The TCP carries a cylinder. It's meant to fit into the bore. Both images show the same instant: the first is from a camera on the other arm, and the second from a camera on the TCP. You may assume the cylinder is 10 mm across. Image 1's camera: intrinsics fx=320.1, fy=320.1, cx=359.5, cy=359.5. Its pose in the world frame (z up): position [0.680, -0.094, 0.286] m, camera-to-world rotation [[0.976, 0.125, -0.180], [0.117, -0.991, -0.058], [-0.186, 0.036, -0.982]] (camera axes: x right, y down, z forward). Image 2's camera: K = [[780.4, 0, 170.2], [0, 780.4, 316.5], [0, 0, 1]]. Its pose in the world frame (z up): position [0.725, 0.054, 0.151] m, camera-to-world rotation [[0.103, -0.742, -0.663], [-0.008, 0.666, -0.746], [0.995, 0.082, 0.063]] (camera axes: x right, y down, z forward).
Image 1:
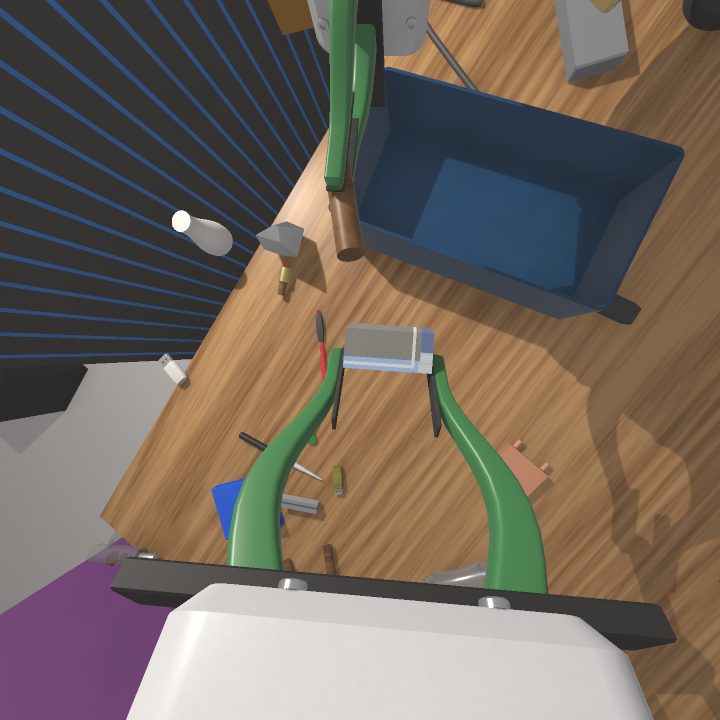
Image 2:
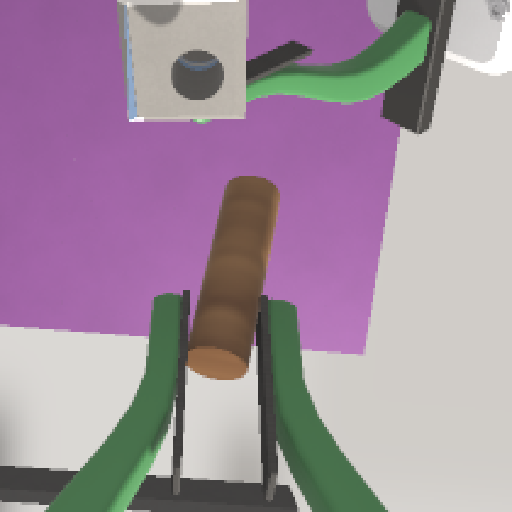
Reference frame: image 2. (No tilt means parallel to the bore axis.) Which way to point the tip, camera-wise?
Away from the camera.
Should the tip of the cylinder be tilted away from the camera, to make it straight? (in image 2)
Yes
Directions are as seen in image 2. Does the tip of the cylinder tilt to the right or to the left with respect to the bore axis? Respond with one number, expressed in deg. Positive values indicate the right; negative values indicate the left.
10
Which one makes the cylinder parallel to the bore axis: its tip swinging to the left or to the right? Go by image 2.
left
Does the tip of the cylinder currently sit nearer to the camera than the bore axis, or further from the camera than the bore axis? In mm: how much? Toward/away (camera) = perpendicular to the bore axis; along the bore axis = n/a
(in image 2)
further, 10.5 mm
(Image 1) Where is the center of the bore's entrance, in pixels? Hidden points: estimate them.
(375, 326)
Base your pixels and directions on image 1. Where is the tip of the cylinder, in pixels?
(350, 254)
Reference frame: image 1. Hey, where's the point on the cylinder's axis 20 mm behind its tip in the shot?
(343, 205)
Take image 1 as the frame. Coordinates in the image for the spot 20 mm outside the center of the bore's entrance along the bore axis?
(378, 274)
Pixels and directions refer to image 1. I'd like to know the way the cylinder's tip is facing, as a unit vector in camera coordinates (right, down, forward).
[0.14, 0.97, -0.17]
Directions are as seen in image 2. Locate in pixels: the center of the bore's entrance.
(197, 75)
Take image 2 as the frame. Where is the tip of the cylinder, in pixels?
(252, 194)
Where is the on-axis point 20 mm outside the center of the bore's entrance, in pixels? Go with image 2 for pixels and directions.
(194, 131)
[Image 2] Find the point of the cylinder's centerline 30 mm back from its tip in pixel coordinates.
(221, 337)
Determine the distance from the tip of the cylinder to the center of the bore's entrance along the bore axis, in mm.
23.9 mm
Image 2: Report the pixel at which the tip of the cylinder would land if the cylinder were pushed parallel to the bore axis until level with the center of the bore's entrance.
(249, 123)
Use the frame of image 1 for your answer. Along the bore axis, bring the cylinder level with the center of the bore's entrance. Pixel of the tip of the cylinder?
(346, 321)
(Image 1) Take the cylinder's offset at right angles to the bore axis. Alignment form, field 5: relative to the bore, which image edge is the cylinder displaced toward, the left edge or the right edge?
Left edge
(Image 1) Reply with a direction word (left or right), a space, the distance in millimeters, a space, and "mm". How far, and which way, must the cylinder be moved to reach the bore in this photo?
right 10.9 mm
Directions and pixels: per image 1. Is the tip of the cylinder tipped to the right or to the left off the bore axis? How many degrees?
right, 12°
